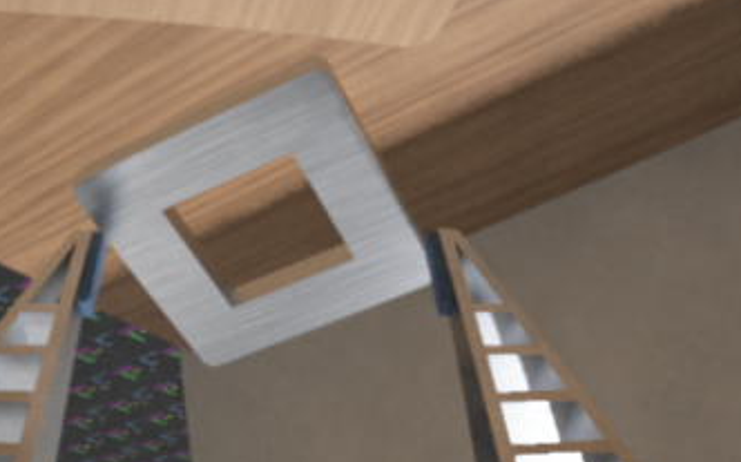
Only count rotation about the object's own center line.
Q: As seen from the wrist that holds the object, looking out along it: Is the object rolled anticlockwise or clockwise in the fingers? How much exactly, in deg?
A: anticlockwise, 28°
